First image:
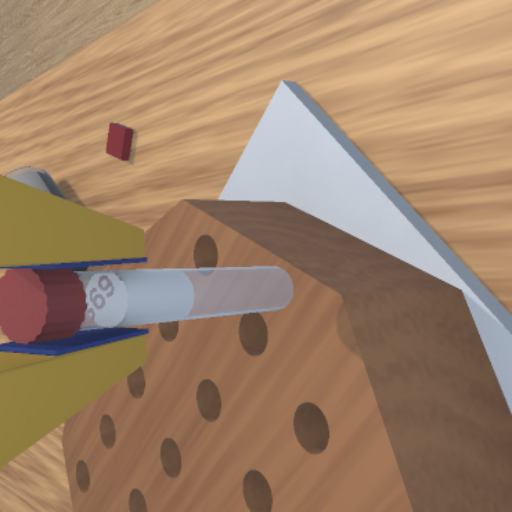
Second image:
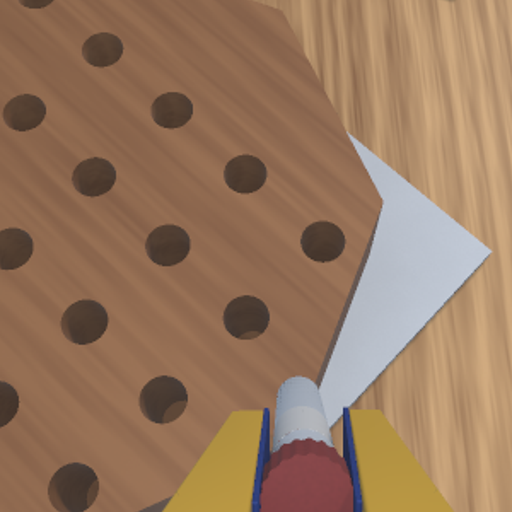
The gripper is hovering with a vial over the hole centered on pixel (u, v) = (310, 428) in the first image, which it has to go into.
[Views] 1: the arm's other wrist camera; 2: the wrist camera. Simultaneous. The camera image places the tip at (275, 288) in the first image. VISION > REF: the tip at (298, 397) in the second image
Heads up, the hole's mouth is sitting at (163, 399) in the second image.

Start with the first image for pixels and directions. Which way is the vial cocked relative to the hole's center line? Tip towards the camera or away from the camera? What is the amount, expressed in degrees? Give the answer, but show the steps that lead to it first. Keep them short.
If it were straight, the vial would be seen about 50° from end-on
It's seen about 30° from end-on
Its tail end leans 50 - 30 = 20° towards the camera, so its tip points away from the camera
=> 20° away

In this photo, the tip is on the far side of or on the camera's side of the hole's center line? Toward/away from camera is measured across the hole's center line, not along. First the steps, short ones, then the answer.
The first image: tip at (275, 288), hole at (310, 428)
The second image: tip at (298, 397), hole at (163, 399)
Let g be the gap along the axis, d the offset away from the first image's camera, and s the offset downward in the first image
s ≈ -34.9 mm
In the first image it looks 1.3 mm out along the axis: 0.76 g + 0.65 d + 0.07 s = 1.3
In the second image it looks -22.4 mm out along the axis: 0.24 g + 0.81 d + 0.53 s = -22.4
Solving: g = 12.1 mm, d = -8.4 mm
=> Camera's side

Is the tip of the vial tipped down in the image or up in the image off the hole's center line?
Up
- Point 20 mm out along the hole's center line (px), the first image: (247, 436)
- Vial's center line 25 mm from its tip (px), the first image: (218, 291)
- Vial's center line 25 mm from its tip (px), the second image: (300, 417)
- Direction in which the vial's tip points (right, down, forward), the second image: [-0.04, -0.02, 1.00]
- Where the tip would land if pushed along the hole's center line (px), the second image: (298, 405)
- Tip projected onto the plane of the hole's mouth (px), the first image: (314, 286)

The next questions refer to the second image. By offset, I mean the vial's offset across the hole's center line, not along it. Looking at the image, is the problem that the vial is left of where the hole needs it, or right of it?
It's right of it.

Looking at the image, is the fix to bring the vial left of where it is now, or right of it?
The fix is to bring it left.
